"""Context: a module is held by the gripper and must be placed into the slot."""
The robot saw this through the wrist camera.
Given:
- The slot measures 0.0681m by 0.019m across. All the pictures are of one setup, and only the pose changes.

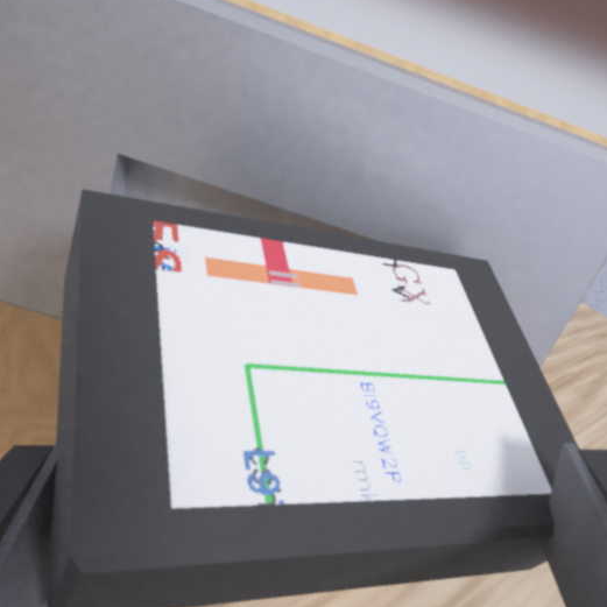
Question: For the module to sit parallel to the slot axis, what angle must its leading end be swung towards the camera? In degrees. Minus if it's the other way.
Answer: -25

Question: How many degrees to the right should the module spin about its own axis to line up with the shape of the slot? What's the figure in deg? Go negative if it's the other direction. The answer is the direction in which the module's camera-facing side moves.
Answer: -2
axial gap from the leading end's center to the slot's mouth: 13.7 mm

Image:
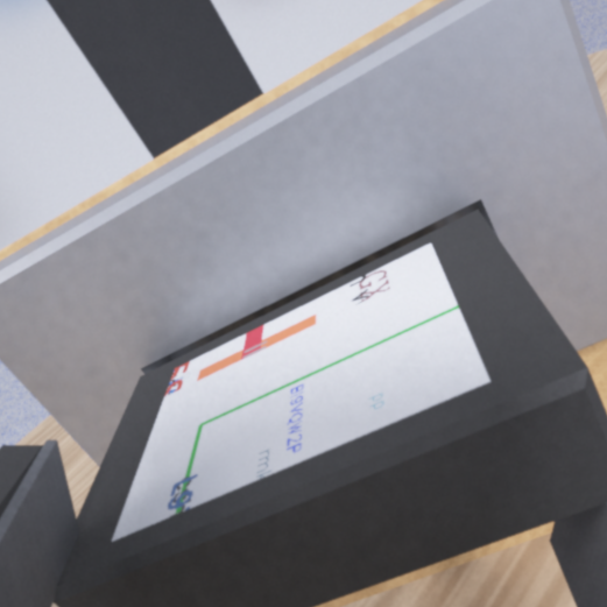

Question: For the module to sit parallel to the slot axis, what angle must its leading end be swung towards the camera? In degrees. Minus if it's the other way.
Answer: 0

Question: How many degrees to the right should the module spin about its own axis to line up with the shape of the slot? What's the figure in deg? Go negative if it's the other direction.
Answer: 0
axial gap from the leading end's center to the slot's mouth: 0.6 mm

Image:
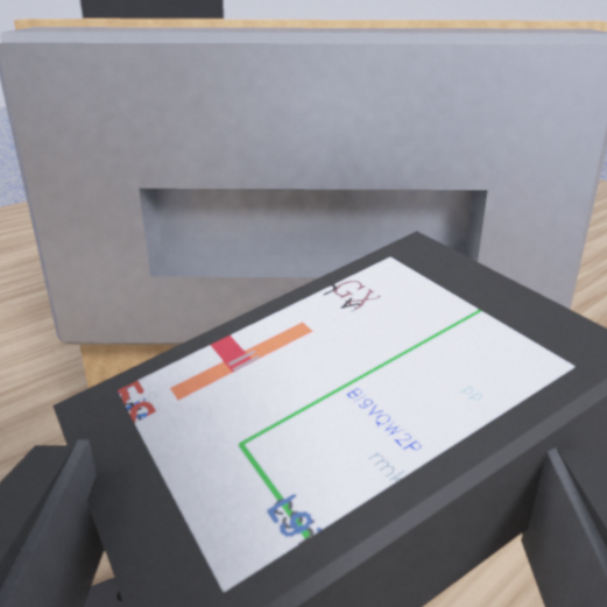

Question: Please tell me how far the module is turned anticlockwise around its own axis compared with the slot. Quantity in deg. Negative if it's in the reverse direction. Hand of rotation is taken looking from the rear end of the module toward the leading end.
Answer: 12
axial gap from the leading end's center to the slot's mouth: 26.9 mm
